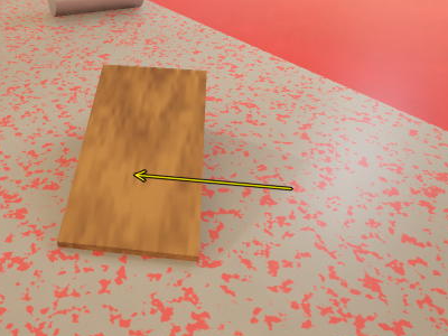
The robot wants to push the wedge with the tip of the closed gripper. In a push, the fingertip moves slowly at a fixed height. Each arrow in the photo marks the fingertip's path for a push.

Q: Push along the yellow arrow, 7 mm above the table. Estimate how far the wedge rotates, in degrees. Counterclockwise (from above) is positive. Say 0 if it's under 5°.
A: -44
